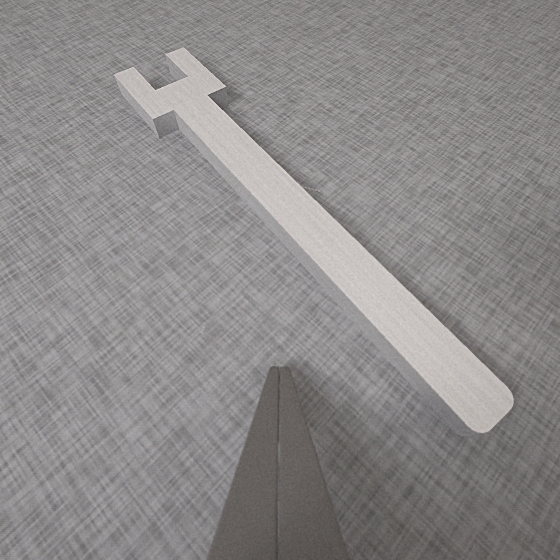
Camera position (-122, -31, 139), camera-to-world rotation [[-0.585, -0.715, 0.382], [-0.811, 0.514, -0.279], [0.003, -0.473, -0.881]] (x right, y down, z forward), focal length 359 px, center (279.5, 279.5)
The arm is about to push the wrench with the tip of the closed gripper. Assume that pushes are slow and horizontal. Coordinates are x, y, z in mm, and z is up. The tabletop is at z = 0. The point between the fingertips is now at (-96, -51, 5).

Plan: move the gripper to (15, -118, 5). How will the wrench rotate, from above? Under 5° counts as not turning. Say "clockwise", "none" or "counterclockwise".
none

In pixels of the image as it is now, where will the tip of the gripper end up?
(260, 133)

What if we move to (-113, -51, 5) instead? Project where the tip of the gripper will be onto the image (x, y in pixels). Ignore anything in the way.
(307, 410)

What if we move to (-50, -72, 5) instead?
(258, 258)
